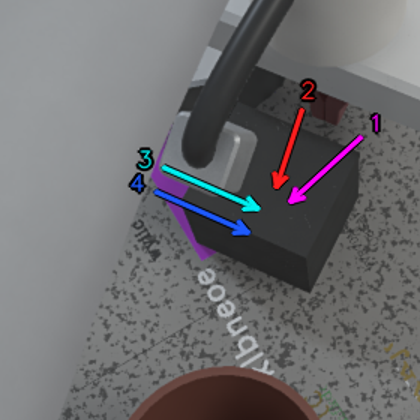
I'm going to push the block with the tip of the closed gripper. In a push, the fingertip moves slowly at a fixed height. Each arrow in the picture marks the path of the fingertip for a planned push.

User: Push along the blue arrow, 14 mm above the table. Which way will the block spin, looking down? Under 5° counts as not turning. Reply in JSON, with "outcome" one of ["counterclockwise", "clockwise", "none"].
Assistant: {"outcome": "counterclockwise"}
